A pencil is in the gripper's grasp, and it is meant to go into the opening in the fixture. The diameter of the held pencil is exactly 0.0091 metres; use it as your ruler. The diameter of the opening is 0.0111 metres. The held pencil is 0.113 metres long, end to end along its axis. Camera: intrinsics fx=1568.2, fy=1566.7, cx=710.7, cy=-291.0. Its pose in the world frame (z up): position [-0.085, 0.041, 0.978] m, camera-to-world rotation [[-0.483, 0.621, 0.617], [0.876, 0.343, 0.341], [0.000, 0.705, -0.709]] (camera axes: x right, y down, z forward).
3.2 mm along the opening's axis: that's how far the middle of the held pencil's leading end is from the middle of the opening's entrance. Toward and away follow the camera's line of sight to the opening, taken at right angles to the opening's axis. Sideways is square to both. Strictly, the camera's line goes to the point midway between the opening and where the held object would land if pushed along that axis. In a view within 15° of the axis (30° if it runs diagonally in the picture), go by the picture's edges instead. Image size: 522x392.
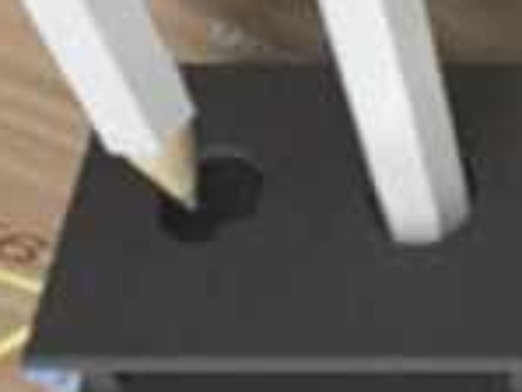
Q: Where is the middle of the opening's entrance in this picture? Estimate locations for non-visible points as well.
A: [209, 193]
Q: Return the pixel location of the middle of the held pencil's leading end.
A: [193, 204]
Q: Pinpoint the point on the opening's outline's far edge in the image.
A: [190, 153]
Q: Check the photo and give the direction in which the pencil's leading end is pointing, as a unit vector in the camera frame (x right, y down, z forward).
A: [0.00, 0.69, 0.72]
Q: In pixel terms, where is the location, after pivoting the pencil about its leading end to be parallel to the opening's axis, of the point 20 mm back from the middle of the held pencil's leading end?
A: [143, 98]
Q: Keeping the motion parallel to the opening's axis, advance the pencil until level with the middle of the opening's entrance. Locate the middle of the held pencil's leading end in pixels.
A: [201, 219]
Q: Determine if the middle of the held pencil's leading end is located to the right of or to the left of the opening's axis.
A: Left
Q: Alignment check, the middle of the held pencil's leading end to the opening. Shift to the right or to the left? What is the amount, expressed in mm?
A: 1.8 mm right
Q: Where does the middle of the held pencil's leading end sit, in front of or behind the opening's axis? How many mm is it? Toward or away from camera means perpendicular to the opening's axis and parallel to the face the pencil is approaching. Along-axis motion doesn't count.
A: 2.3 mm in front
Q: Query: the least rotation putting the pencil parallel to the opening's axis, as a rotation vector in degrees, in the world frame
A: [1, -1, 0]
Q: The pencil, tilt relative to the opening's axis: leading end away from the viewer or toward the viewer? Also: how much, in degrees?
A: 1° away
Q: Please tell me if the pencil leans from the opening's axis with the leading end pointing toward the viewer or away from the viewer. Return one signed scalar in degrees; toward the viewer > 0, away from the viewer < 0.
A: -1
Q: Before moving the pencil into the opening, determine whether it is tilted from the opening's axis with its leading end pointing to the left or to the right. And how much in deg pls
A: 1° right
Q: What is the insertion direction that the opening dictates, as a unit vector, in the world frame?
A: [0.88, 0.48, 0.00]
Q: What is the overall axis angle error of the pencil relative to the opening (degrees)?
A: 2
